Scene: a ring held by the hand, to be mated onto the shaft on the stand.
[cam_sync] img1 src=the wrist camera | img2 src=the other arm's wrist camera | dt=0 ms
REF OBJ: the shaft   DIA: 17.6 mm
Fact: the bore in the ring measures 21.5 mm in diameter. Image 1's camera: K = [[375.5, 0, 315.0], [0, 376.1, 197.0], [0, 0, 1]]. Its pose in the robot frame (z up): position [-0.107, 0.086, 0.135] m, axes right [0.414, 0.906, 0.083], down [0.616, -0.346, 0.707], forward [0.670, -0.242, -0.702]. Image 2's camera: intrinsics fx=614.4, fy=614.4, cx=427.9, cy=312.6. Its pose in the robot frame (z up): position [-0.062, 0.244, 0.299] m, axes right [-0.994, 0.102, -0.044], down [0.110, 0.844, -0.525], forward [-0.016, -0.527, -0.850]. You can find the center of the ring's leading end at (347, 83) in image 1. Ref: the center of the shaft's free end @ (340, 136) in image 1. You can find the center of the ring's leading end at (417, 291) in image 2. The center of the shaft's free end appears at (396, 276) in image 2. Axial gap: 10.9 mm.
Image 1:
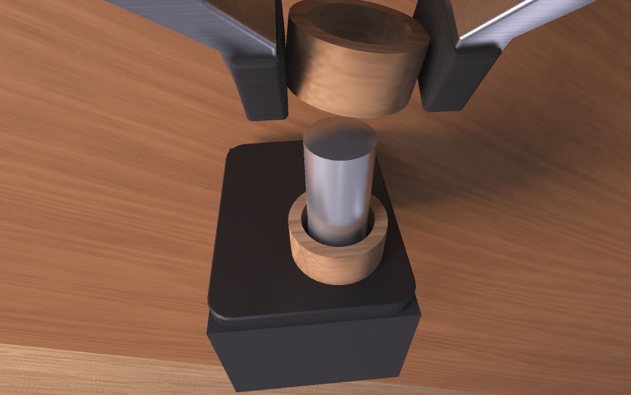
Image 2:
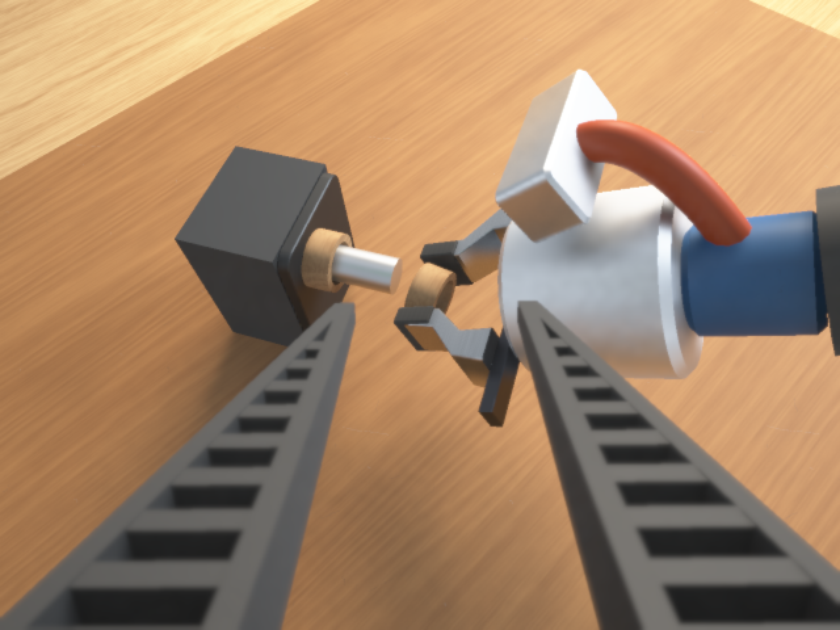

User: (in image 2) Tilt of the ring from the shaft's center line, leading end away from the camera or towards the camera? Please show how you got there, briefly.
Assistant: If it were straight, the ring would be seen about 77° from end-on
It's seen about 73° from end-on
Its back end leans 77 - 73 = 4° towards the camera, so its leading end points away from the camera
=> Away
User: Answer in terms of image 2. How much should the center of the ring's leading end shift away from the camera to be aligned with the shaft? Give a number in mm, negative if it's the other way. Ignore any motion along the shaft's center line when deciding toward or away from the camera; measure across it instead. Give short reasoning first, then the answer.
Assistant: Image 2: leading end at (417, 291), shaft at (396, 276)
Image 1: leading end at (347, 83), shaft at (340, 136)
Let g be the gap along the axis, d the offset away from image 2's camera, and s the offset downward in image 2
s ≈ 4.5 mm
In image 2 it looks 11.4 mm out along the axis: 0.97 g + 0.26 d = 11.4
In image 1 it looks 1.3 mm across the axis (right is positive): -0.65 d + 0.76 s = 1.3
Solving: g = 10.9 mm, d = 3.3 mm
=> -3.3
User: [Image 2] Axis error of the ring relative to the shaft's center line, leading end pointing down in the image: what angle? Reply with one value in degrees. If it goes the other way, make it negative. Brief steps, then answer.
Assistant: Leading end at (417, 291)
10 mm back along its center line: (436, 298)
If it were straight, that would be at (437, 296)
The difference has a component of 2.9 px down in the image
At about 2.12 px/mm, that's 2.9 / 2.12 = 1.4 mm
Its back end leans asin(1.4 / 10) = 8° that way, so its leading end points up in the image
=> -8
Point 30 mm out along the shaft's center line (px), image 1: (344, 1)
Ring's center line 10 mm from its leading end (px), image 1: (356, 39)
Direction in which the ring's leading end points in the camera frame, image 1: [-0.14, 0.71, 0.69]
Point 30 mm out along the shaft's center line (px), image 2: (457, 290)
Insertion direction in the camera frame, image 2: [-0.95, -0.23, 0.19]
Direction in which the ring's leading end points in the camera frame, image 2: [-0.89, -0.36, 0.26]
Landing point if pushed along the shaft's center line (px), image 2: (396, 286)
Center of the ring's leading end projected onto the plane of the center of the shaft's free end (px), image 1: (345, 123)
